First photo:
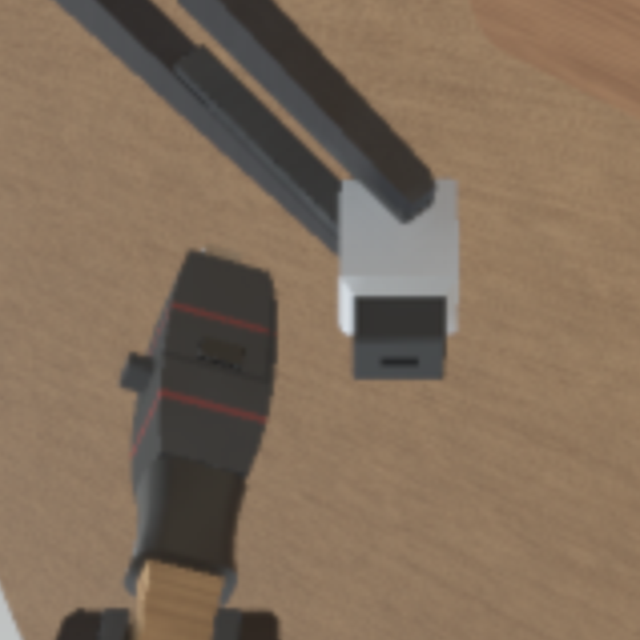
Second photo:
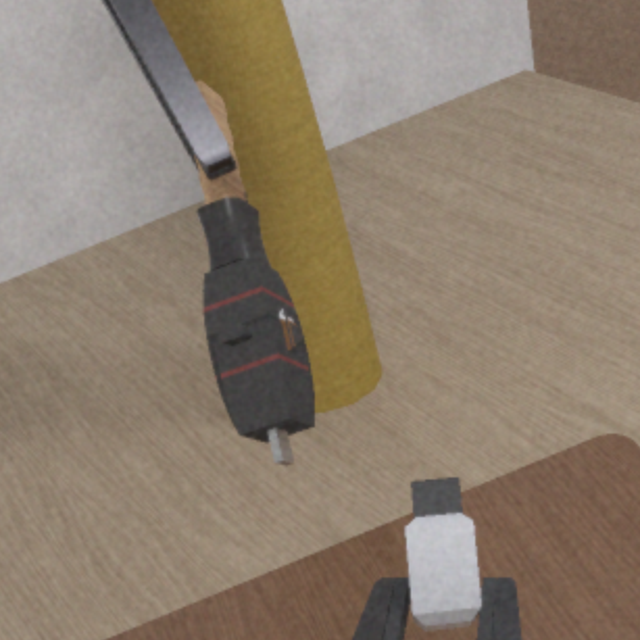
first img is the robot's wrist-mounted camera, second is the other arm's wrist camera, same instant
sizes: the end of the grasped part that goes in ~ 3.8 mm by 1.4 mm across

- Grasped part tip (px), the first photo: (221, 251)
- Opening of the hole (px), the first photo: (399, 361)
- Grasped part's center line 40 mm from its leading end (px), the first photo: (183, 557)
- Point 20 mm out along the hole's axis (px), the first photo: (399, 514)
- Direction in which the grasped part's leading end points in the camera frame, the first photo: [0.04, -0.71, 0.70]
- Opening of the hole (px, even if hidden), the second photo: (434, 485)
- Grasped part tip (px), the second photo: (284, 463)
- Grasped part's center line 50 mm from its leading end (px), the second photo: (219, 172)
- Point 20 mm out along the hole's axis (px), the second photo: (424, 375)
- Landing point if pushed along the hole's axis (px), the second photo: (285, 473)
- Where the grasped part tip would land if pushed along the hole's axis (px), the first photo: (222, 239)
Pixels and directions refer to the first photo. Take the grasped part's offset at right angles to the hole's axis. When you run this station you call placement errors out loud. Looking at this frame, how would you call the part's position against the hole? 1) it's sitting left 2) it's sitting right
1
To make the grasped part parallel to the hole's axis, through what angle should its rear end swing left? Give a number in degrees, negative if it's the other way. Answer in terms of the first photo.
-2
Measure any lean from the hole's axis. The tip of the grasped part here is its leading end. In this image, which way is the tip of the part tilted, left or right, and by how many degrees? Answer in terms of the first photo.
Right, 2 degrees
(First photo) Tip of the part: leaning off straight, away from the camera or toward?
Away
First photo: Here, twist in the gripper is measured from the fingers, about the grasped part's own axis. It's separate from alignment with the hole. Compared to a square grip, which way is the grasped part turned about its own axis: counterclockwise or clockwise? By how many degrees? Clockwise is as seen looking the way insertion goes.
Can't tell exactly from this view: somewhere between 24° clockwise and 4° counterclockwise. I'd look again from closer, or from another side.
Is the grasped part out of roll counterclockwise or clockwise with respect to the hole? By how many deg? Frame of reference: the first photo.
Can't tell exactly from this view: probably between 24° clockwise and 4° counterclockwise. I'd look again from closer, or from another side.
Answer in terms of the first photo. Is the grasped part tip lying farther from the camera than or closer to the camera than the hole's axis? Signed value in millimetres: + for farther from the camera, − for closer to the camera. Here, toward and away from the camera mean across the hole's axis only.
-21.8
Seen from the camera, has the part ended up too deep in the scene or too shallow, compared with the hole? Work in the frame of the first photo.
Too shallow
